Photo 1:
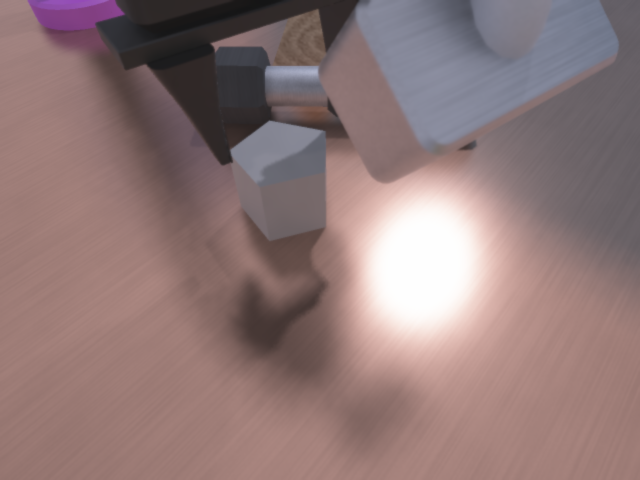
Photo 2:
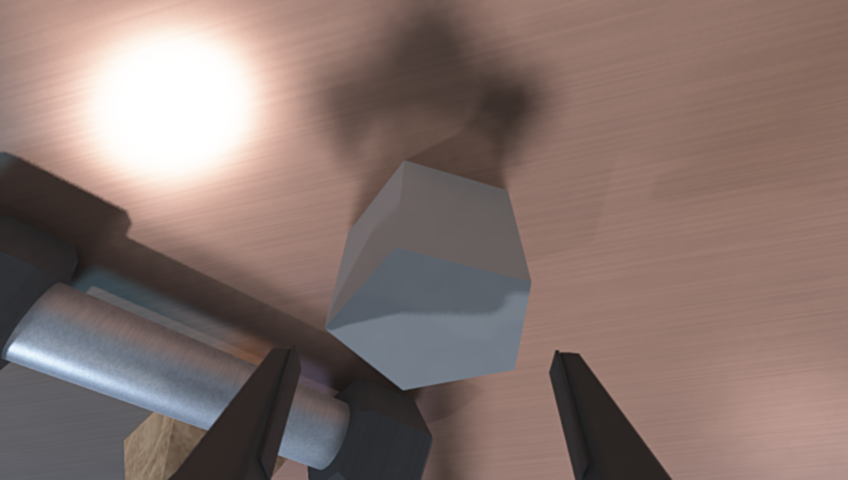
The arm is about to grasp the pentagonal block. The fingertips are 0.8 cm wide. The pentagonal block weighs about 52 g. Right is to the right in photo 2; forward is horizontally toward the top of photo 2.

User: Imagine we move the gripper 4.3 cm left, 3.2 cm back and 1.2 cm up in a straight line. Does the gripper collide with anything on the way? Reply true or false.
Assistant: false
